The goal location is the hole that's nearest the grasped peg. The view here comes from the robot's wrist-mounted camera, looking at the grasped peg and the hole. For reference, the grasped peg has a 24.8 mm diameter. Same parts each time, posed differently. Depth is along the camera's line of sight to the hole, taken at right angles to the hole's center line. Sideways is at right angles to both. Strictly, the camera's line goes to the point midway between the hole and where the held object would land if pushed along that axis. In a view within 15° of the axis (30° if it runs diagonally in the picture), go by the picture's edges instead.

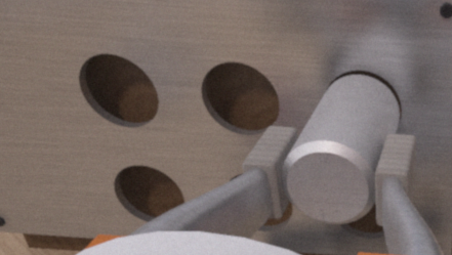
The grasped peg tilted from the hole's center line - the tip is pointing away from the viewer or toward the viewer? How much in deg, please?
0°
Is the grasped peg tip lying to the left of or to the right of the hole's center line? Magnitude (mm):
0.0 mm
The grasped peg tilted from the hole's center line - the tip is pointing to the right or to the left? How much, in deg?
0°
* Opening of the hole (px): (362, 108)
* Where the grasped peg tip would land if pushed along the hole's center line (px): (362, 108)

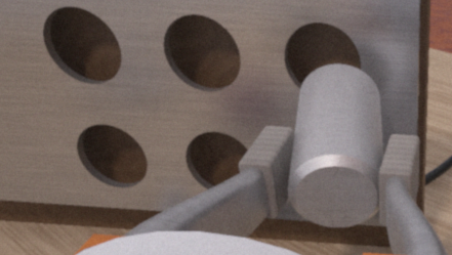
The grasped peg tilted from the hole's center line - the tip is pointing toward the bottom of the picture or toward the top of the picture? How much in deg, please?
Up, 13°
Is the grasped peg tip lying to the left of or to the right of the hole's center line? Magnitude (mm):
Right, 7.8 mm
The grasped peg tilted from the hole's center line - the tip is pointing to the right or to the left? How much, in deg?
Left, 9°
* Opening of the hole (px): (322, 62)
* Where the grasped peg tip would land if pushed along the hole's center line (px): (348, 84)

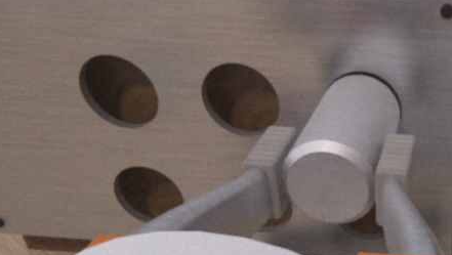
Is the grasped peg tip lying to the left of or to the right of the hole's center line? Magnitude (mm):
0.0 mm
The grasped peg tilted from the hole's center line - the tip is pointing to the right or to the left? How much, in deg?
0°
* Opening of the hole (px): (363, 109)
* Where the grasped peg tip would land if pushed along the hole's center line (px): (362, 109)

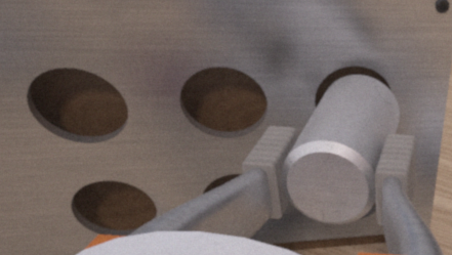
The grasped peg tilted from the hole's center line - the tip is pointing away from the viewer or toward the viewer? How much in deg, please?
Away, 11°
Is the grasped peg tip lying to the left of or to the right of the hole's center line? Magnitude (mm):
Right, 1.8 mm
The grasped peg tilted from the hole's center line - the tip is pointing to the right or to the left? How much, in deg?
Right, 16°
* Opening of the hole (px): (354, 101)
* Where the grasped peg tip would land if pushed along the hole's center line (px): (360, 101)
